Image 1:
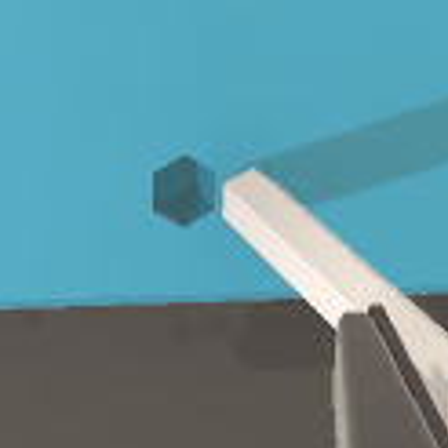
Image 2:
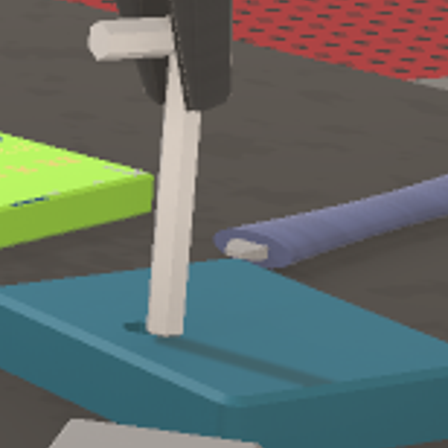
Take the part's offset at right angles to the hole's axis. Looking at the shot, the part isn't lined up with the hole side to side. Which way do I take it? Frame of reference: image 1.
Left

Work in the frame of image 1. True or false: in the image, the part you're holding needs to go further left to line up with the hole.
True

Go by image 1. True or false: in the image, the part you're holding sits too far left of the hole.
False
